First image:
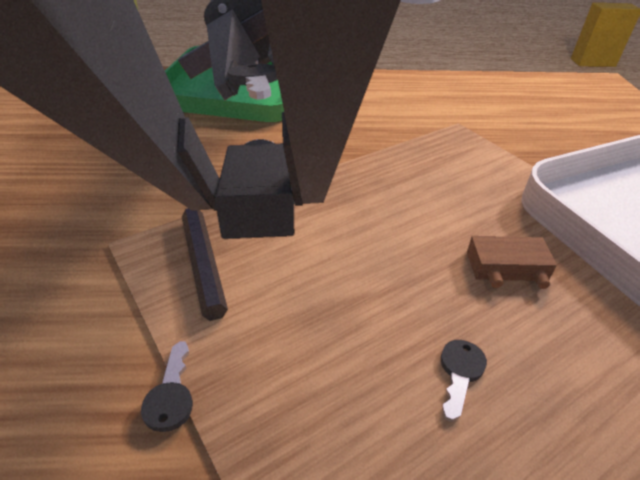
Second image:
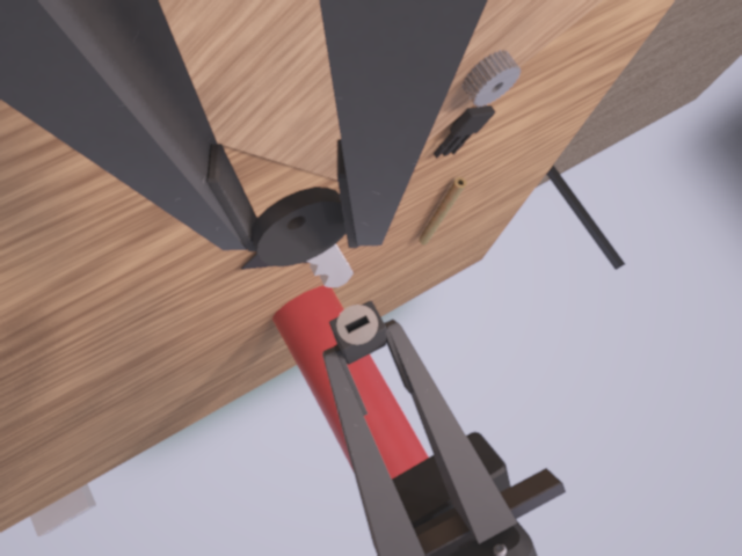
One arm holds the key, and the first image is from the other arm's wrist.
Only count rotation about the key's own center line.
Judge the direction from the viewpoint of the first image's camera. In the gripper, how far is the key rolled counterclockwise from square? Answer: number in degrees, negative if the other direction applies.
-26
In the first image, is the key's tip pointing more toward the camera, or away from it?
toward
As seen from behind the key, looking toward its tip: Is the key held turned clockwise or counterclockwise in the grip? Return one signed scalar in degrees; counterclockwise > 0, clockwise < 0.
26
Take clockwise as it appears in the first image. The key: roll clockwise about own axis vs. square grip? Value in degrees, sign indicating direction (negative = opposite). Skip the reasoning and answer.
26
